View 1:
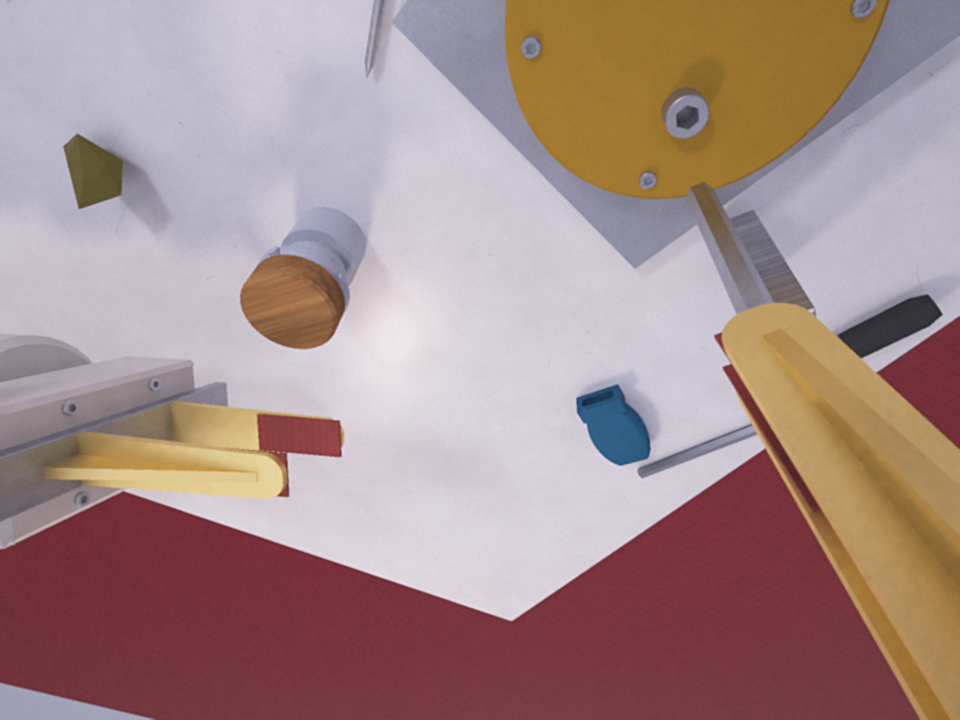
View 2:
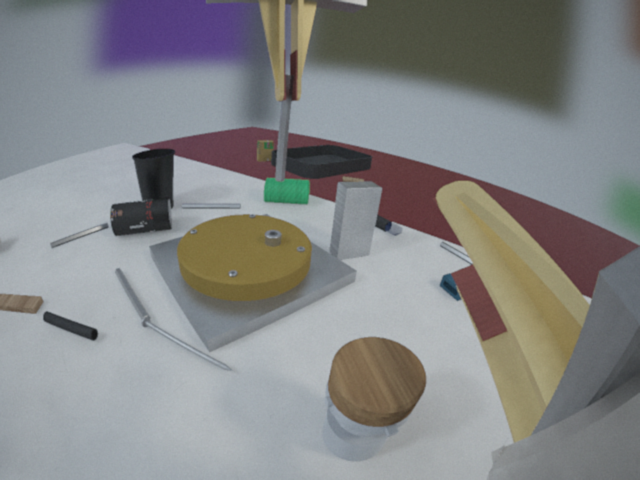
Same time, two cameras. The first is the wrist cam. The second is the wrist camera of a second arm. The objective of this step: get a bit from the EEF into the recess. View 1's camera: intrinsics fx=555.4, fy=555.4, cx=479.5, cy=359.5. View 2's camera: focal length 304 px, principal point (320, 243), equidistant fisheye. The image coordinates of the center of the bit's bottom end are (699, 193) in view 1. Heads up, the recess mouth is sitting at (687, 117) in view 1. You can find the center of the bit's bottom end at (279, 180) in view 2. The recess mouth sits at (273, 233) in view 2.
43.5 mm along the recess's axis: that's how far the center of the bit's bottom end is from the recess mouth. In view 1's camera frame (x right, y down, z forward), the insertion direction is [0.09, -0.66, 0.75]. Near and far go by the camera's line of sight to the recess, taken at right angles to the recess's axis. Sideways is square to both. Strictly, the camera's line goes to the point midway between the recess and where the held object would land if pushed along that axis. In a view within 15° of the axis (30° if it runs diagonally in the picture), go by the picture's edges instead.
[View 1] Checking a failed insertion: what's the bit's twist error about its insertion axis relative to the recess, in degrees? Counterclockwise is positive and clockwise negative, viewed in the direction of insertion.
-20°
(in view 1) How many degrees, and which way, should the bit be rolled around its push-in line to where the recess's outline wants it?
20° counterclockwise.
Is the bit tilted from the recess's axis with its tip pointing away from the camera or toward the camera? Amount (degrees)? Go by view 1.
toward, 1°
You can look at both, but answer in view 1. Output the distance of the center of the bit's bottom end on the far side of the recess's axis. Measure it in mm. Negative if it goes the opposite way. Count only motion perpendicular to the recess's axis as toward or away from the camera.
0.6
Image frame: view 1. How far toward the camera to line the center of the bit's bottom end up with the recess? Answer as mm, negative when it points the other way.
0.6
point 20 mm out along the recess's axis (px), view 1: (701, 142)
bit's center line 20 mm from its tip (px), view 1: (719, 234)
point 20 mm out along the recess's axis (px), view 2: (273, 209)
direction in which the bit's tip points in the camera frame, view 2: [-0.11, 0.87, 0.47]
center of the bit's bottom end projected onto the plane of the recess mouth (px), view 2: (277, 236)
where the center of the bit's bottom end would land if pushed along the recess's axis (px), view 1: (669, 131)
